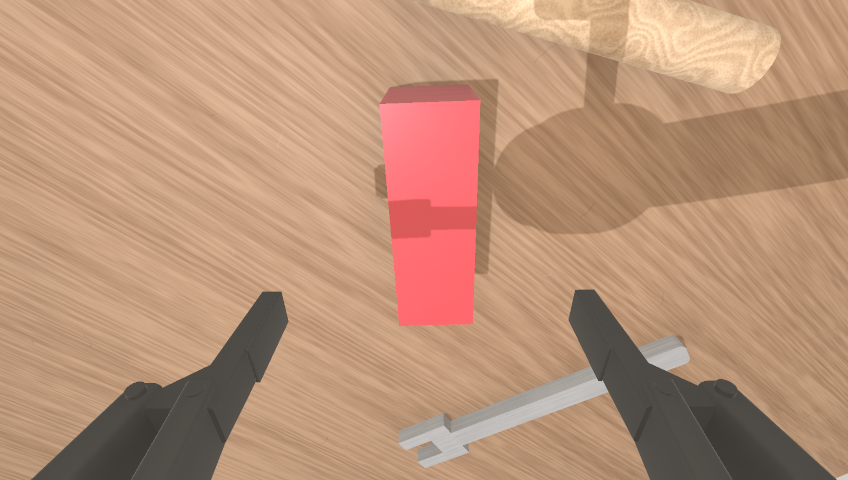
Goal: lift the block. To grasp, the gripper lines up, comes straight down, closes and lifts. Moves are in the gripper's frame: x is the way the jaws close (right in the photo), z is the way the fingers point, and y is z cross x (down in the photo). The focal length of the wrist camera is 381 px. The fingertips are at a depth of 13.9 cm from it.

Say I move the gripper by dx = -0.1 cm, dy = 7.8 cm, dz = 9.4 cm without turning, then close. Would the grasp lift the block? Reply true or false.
false

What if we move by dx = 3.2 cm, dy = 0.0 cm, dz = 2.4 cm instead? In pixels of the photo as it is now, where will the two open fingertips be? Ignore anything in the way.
[381, 269] and [629, 267]

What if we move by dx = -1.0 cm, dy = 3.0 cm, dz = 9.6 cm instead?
[328, 246] and [495, 245]

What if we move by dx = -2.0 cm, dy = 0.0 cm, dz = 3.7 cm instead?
[268, 254] and [499, 252]

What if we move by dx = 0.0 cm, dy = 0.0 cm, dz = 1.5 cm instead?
[297, 283] and [558, 281]

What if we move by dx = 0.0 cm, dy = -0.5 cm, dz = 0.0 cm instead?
[283, 296] and [573, 294]

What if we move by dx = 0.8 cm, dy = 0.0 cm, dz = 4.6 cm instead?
[334, 244] and [556, 242]

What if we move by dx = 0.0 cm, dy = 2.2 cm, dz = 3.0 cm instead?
[315, 302] and [541, 301]
